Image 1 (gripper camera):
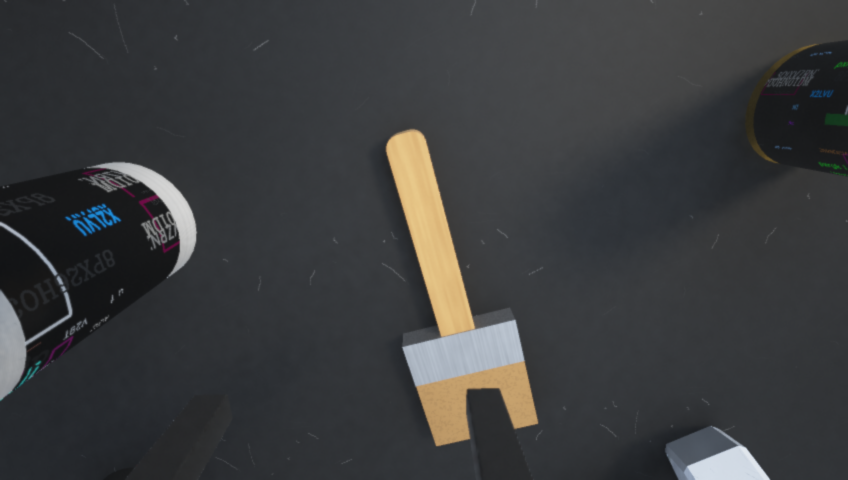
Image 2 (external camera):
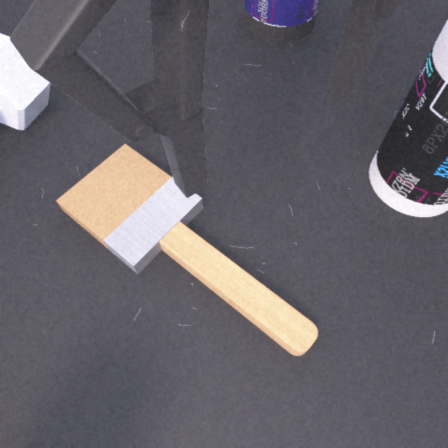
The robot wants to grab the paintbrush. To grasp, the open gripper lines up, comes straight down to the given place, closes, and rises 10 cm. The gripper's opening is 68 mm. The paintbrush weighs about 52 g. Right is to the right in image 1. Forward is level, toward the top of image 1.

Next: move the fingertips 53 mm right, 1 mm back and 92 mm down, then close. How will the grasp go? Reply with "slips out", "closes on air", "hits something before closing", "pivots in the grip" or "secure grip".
secure grip
